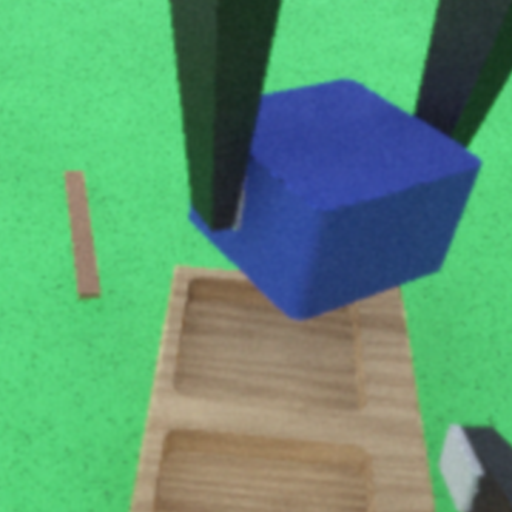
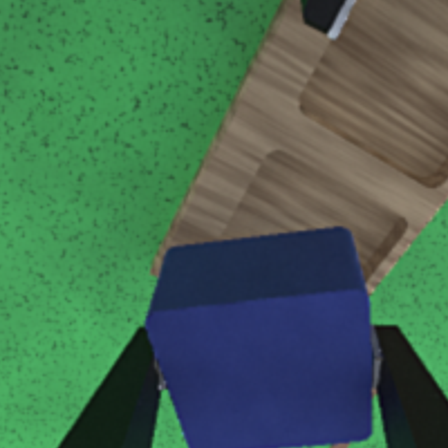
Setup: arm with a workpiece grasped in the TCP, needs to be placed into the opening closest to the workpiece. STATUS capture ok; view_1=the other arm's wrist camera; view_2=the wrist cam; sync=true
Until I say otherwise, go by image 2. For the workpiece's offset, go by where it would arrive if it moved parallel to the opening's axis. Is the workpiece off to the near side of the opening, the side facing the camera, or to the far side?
far
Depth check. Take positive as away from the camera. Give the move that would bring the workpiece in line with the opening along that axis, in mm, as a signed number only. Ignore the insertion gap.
-4
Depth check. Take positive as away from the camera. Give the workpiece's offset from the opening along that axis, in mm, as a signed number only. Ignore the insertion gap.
+4
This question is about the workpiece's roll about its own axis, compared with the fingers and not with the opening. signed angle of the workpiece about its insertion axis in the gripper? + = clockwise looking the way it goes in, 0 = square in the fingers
-8°
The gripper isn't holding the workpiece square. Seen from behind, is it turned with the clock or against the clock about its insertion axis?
It's turned against the clock.
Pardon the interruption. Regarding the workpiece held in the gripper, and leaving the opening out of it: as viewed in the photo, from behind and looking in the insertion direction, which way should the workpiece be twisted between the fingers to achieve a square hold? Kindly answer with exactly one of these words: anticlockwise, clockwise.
clockwise
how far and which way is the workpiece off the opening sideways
13 mm left
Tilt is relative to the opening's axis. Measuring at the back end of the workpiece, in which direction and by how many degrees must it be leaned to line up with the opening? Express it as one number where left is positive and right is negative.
-2°
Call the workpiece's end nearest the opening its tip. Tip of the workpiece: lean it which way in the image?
Left
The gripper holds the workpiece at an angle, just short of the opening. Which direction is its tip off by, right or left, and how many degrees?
Right, 2 degrees
